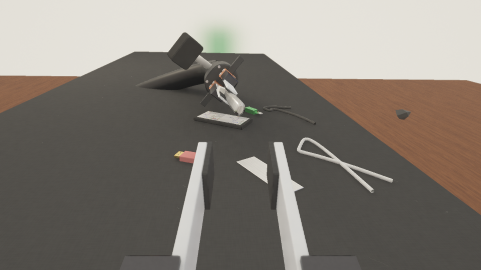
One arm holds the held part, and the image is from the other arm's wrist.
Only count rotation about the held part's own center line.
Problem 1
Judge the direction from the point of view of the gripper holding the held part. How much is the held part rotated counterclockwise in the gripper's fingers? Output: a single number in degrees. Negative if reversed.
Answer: -18
